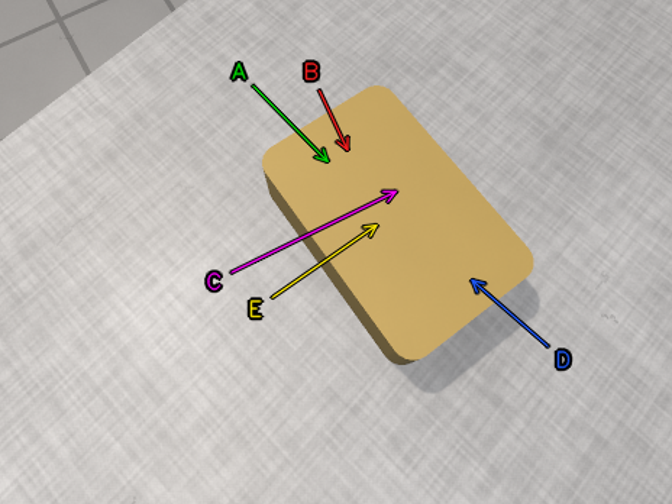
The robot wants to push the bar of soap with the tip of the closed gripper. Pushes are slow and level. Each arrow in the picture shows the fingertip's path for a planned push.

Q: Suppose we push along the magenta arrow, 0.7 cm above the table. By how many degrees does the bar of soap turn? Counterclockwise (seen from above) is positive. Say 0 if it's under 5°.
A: -32

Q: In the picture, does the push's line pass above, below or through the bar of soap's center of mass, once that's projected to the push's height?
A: Above it

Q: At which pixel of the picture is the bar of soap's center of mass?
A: [389, 220]

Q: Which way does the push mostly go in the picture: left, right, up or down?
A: right

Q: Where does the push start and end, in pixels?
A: From [231, 272] to [395, 191]
